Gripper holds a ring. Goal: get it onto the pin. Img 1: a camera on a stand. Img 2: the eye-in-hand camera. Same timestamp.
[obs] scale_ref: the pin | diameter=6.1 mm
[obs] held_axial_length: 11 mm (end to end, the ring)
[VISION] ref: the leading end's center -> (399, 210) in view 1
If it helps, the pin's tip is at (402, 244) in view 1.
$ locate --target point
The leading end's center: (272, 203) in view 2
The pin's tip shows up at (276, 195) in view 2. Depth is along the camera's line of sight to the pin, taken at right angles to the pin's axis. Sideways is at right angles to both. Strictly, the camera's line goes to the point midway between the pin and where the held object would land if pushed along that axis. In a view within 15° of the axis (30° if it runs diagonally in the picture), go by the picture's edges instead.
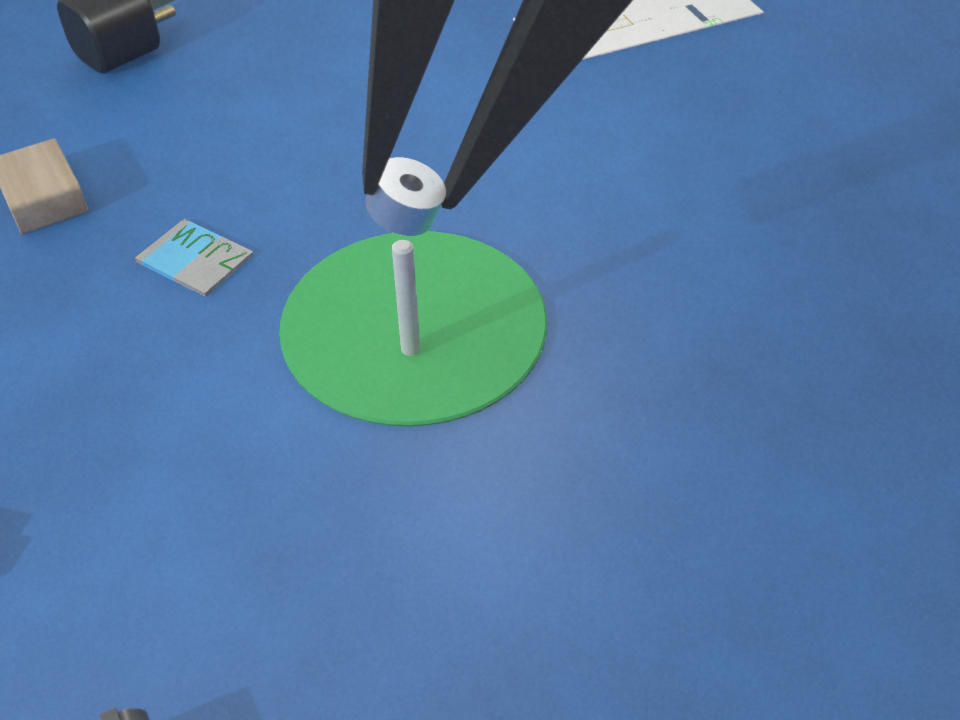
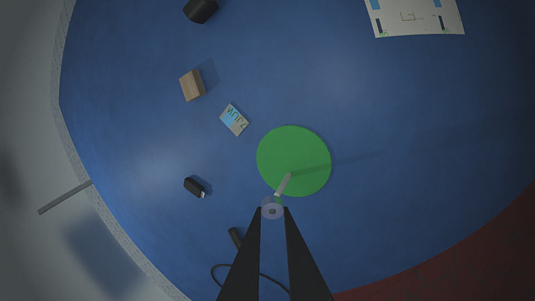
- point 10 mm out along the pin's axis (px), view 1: (400, 217)
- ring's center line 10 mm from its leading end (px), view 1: (410, 184)
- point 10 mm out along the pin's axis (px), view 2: (273, 201)
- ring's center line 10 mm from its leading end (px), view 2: (272, 211)
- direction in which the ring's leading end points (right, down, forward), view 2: [0.00, -0.43, 0.90]
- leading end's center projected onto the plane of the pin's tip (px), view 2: (276, 196)
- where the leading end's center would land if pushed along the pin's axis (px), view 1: (402, 245)

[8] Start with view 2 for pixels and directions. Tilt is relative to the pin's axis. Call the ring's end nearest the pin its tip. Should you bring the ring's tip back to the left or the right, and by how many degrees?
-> The right, 21°

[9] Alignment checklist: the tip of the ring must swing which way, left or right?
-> right

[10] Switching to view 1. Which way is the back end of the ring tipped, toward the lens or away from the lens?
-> Toward the lens
